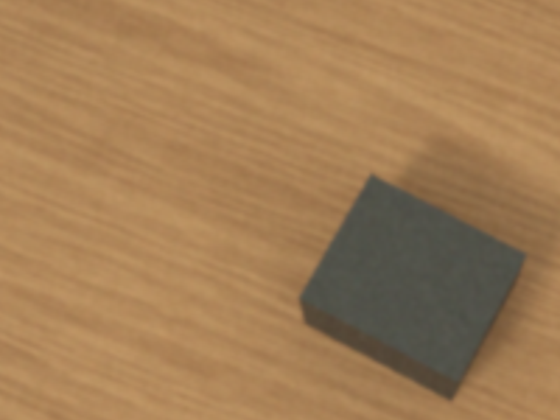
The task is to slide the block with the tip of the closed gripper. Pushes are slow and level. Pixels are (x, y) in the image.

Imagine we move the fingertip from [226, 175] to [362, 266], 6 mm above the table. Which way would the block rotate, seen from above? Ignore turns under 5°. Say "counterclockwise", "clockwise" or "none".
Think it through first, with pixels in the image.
In the image, it goes mostly right.
The center of mass is at [412, 290]. Projected to the push's height, it's at [411, 299].
The push's line passes through the center of mass.
Pushing right, through the center of mass, slides it with almost no turn.
Answer: none
